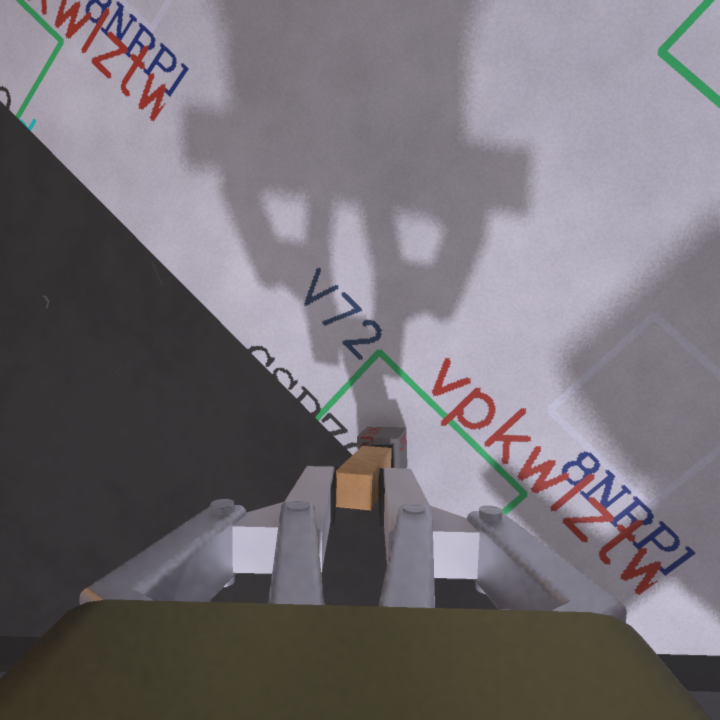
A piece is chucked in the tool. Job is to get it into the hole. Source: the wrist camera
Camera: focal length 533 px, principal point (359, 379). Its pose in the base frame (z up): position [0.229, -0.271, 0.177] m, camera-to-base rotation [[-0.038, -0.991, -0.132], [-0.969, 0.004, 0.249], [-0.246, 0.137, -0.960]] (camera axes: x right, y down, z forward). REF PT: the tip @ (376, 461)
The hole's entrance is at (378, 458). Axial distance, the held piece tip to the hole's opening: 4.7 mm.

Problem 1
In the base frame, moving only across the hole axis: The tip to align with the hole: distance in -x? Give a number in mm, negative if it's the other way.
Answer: 0.4
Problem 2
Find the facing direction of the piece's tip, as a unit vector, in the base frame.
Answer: [-0.07, 0.05, -1.00]
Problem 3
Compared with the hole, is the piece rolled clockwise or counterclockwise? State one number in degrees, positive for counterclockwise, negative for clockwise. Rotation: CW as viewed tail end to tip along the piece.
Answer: -3
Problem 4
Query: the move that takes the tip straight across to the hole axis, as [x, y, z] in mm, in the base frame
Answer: [-0.4, 0.5, 0.0]
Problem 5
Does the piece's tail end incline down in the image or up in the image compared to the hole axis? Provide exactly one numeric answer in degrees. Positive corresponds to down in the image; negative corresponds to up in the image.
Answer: -4
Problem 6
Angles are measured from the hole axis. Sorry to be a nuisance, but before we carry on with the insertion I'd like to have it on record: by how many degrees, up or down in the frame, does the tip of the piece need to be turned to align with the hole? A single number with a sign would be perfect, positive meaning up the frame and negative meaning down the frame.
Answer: +4°
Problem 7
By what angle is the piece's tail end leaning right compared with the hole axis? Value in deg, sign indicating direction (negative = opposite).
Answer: 3
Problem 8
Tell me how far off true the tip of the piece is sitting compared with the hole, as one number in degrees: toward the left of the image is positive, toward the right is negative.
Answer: 3°
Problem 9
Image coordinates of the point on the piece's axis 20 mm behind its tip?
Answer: (364, 476)
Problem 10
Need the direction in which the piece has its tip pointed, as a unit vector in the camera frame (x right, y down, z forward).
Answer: [0.20, -0.06, 0.98]
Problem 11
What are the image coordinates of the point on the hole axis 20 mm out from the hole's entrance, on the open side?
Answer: (363, 477)
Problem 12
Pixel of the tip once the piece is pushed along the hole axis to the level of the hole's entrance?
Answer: (379, 457)
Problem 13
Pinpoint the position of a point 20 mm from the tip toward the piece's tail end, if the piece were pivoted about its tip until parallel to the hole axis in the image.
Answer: (360, 481)
